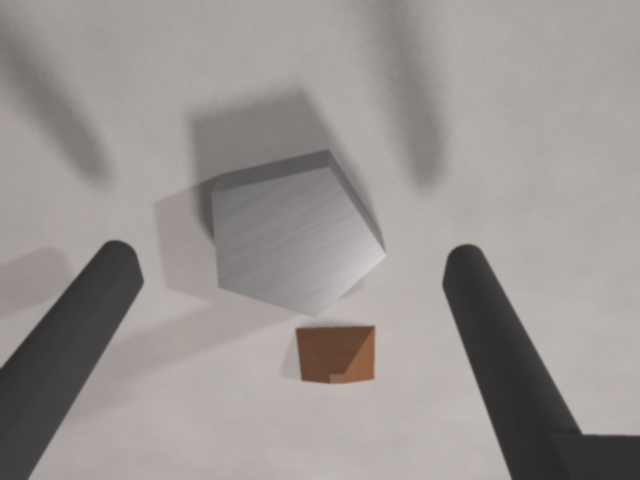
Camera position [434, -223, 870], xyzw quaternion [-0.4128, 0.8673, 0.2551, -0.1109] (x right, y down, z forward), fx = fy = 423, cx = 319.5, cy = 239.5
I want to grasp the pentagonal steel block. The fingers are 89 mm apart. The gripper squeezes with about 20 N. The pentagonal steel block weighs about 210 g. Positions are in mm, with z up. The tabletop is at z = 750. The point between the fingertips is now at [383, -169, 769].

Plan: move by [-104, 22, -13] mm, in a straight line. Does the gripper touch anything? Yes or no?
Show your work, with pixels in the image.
Path of the gripper's tip: [291, 268] to [414, 427]
Height above the table: 19 mm to 7 mm
Nothing is in the way.
Answer: No
